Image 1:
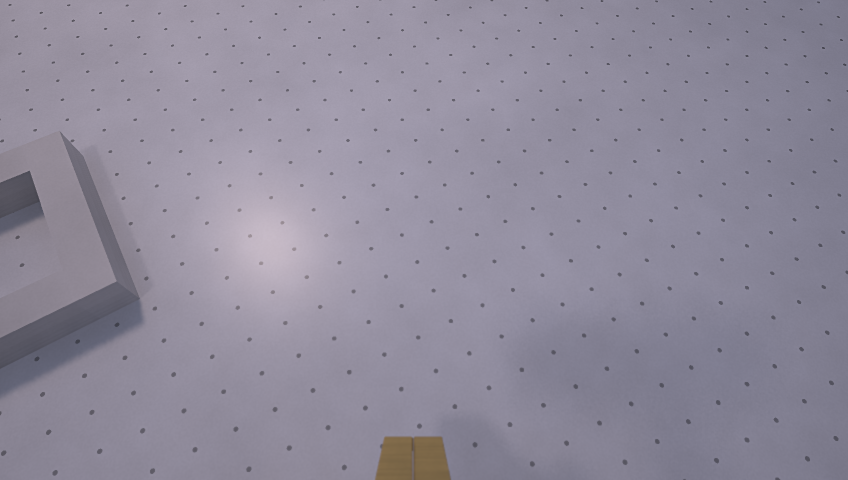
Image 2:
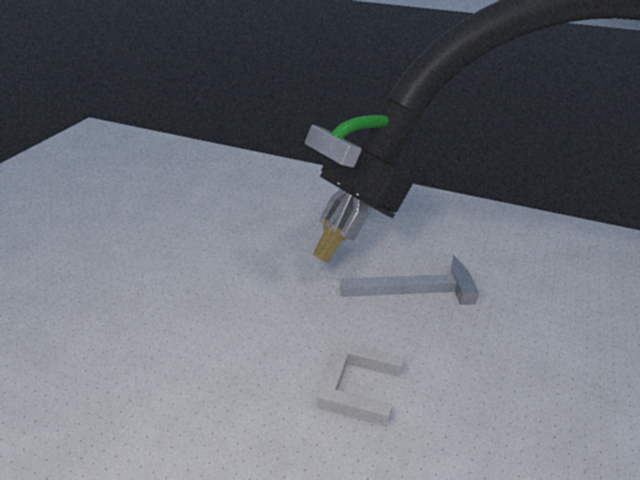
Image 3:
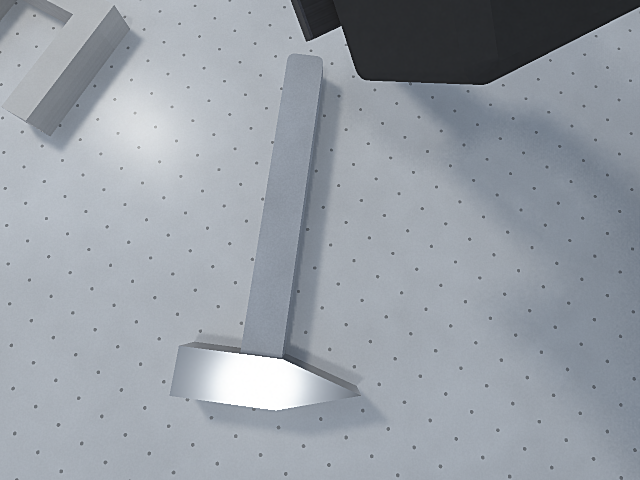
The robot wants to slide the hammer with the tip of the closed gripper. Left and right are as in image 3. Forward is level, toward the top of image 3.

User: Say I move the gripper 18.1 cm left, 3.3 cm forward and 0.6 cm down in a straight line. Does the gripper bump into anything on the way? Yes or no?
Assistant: No
